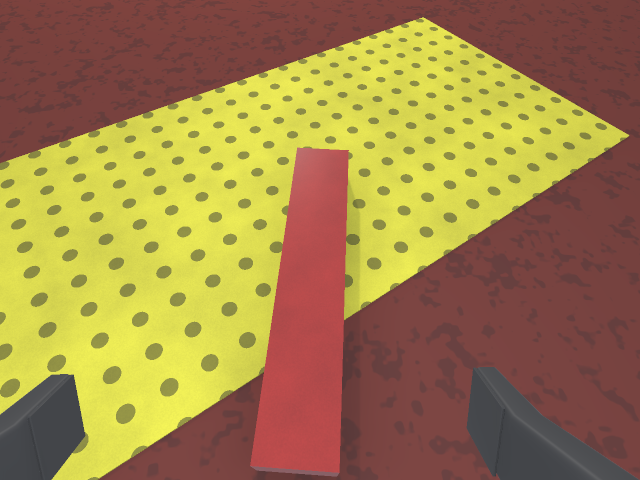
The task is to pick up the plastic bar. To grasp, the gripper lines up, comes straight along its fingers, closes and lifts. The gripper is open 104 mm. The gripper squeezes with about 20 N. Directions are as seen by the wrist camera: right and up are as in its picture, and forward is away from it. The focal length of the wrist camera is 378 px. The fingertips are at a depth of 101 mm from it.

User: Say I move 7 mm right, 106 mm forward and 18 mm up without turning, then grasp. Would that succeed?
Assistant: Yes.
